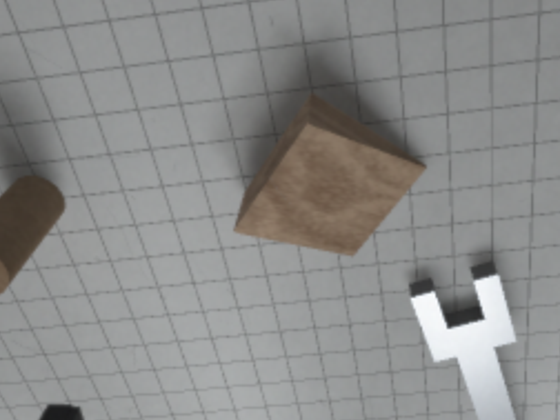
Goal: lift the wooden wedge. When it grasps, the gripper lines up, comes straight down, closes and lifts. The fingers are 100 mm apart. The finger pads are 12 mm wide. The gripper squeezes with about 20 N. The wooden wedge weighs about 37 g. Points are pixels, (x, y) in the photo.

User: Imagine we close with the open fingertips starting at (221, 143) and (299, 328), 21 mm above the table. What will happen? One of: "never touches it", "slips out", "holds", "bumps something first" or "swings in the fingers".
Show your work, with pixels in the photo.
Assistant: Way in: clear.
The fingers overlap it by 12 mm from their tips.
They meet a corner or a slope.
That's too steep for friction to hold.
Answer: slips out
